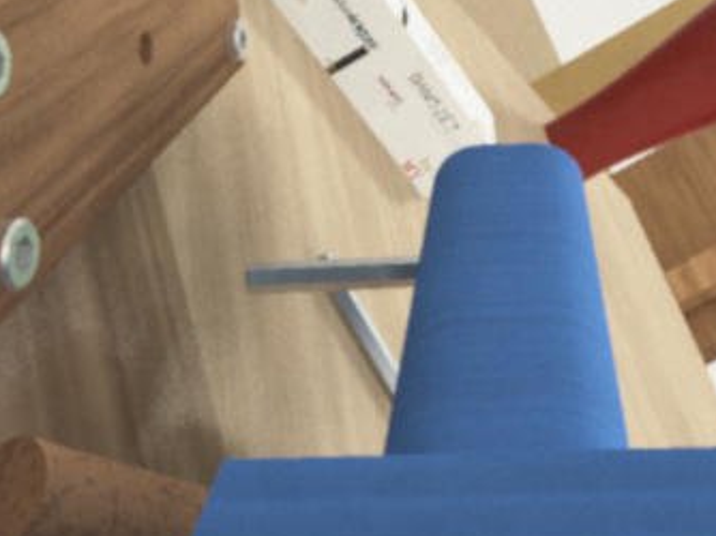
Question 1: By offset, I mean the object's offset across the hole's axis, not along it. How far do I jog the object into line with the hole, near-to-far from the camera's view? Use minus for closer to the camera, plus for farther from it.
-10 mm
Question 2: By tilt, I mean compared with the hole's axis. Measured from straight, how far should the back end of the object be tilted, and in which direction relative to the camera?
8.4°, toward the camera
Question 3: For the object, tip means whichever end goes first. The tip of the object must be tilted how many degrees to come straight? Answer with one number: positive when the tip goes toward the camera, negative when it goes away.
-8.4°
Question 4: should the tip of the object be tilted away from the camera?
yes
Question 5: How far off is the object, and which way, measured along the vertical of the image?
28 mm toward the bottom
